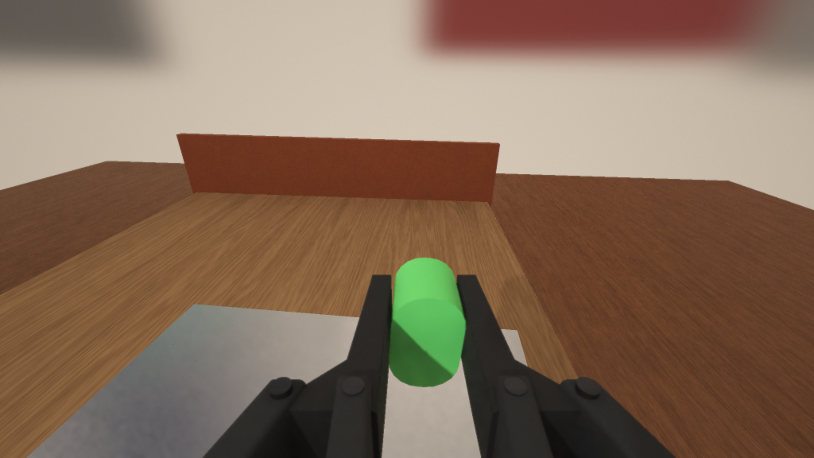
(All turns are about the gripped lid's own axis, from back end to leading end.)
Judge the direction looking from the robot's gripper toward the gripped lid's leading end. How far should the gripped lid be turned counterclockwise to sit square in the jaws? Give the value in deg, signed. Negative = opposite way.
4
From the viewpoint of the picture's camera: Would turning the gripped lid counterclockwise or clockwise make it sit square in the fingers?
Counterclockwise
